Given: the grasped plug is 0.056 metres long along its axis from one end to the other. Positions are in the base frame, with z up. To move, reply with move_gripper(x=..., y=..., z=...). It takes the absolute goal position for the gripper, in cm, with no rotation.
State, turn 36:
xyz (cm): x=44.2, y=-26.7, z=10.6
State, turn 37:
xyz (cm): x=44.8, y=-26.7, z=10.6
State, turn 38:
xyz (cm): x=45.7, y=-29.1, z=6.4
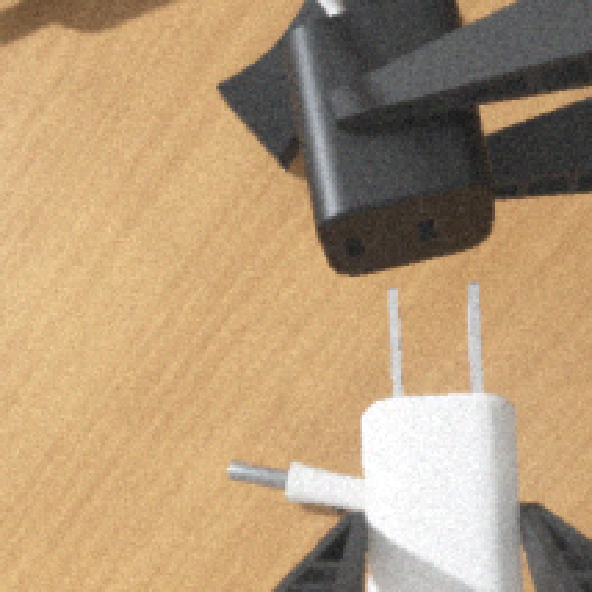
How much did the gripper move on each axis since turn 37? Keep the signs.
x=0.9, y=-2.4, z=-4.2
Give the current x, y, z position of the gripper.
x=45.7, y=-29.1, z=6.4
